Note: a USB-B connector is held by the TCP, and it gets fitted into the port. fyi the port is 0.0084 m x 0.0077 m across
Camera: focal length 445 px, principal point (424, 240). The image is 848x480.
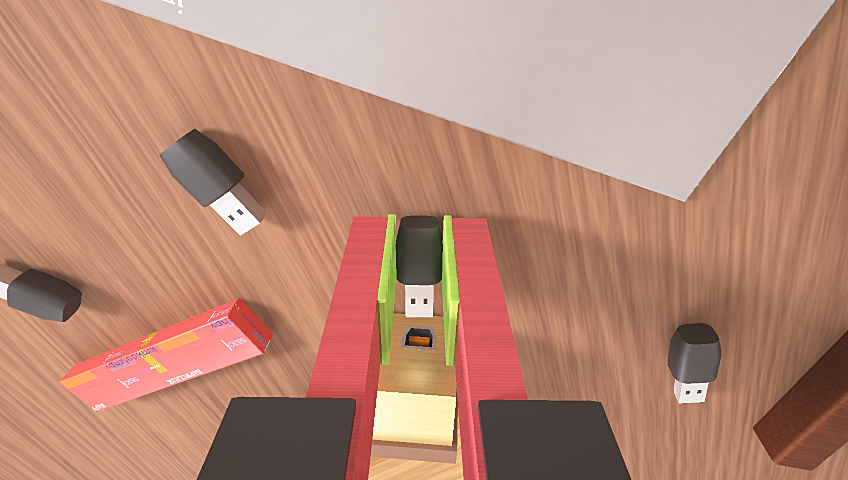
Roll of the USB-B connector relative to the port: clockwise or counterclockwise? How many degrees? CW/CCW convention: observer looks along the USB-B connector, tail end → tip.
Counterclockwise, 4 degrees

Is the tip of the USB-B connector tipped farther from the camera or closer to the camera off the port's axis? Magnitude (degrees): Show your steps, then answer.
If it were straight, the USB-B connector would be seen about 48° from end-on
It's seen about 56° from end-on
Its tail end leans 56 - 48 = 8° farther from the camera, so its tip points closer to the camera
Answer: Closer, 8 degrees

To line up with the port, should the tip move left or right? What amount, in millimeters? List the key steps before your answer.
Tip at (419, 310), port at (419, 337)
Gap along the axis ≈ 11.1 mm
Pushed straight in, it lands at (419, 337)
Its miss has a component of 0.3 px left
Scale that way ≈ 3.18 px/mm
Offset = 0.3 / 3.18 = 0.1 mm
Answer: Right, 0.1 mm
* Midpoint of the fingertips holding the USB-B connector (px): (419, 244)
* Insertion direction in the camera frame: [-0.02, 0.84, 0.55]
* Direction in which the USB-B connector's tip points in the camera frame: [0.00, 0.90, 0.43]
